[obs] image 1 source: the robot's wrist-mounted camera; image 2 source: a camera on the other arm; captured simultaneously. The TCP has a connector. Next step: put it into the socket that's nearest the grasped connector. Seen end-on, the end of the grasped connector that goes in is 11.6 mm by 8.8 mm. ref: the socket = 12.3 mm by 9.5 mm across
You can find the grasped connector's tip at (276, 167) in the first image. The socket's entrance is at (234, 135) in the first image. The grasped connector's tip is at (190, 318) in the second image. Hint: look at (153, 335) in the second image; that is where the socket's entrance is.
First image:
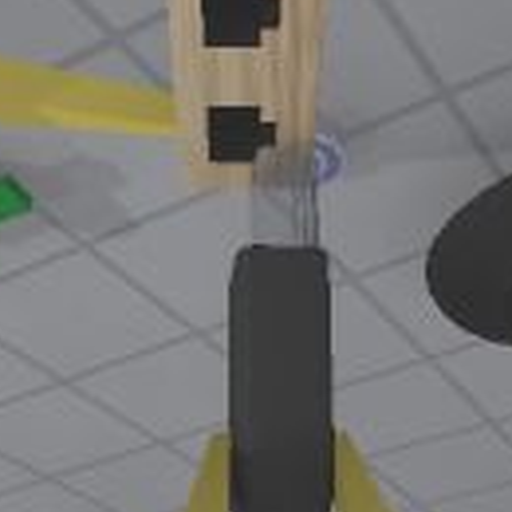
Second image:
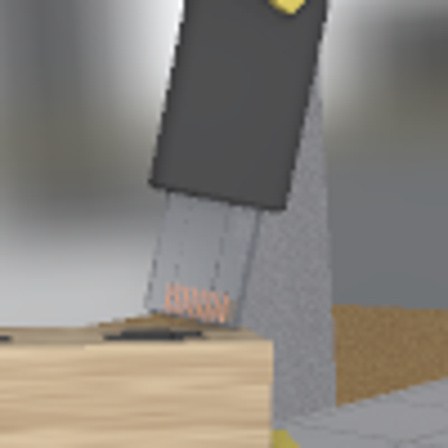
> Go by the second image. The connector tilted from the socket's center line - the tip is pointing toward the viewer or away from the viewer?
toward

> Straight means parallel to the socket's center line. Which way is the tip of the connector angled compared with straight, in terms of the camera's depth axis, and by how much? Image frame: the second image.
Toward the camera, 2.0°

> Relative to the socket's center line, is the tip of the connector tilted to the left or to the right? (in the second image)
left

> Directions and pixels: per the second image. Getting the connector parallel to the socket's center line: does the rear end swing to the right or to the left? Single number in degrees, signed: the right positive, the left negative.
-11.6

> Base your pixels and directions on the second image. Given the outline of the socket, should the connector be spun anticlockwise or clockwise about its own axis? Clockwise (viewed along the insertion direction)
anticlockwise

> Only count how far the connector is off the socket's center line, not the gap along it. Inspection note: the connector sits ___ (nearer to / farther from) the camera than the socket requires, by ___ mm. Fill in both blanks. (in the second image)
Farther from, 6.8 mm

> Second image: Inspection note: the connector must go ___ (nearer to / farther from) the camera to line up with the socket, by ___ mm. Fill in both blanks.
Nearer to, 6.8 mm
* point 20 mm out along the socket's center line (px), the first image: (234, 257)
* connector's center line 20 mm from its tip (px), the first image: (277, 300)
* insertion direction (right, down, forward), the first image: [-0.03, -0.89, 0.46]
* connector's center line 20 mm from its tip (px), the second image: (222, 160)
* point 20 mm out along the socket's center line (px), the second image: (153, 168)
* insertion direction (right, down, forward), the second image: [0.01, 0.99, 0.11]
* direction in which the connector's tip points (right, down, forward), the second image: [-0.19, 0.98, 0.09]
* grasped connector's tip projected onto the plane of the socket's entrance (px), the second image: (190, 328)
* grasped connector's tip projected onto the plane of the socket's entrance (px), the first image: (275, 160)
